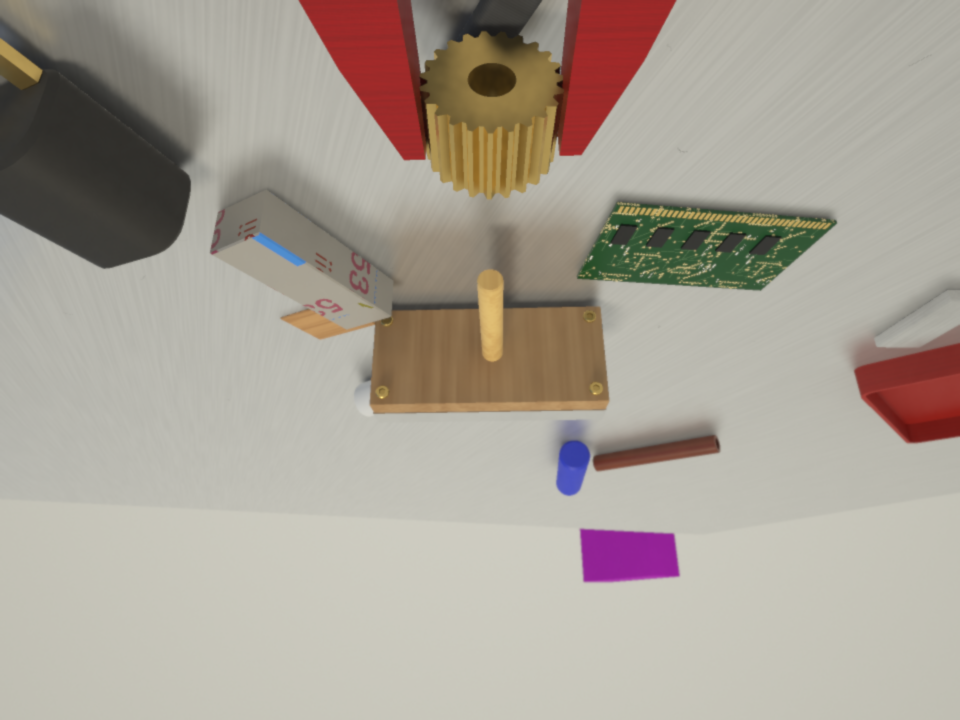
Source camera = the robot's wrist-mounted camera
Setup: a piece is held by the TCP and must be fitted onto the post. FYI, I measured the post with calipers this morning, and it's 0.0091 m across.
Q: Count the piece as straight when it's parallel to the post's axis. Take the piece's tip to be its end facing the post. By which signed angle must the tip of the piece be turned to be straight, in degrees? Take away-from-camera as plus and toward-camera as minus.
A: +2.5°
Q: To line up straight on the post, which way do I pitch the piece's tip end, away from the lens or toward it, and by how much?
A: Away from the lens, 2.5°
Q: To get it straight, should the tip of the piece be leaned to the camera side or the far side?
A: Lean it 2.5° to the far side.
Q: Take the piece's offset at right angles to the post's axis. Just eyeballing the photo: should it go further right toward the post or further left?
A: It should go further left.
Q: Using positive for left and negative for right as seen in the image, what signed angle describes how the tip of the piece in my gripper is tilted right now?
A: 1.7°
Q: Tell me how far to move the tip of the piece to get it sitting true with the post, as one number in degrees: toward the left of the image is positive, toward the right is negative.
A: -1.7°
